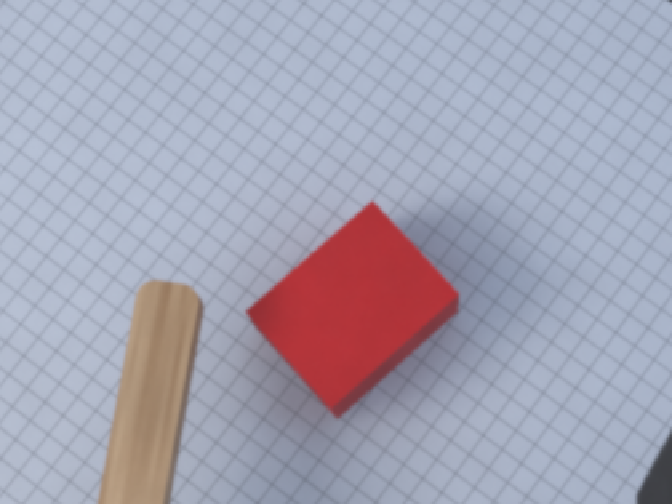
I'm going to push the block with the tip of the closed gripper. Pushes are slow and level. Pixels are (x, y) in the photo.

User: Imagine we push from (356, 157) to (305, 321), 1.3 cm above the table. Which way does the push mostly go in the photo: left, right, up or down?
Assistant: down

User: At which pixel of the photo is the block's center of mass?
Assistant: (354, 311)

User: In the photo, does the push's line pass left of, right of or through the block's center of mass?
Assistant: Left of it

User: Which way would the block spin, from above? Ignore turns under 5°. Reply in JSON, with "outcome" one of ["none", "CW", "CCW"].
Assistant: {"outcome": "CCW"}
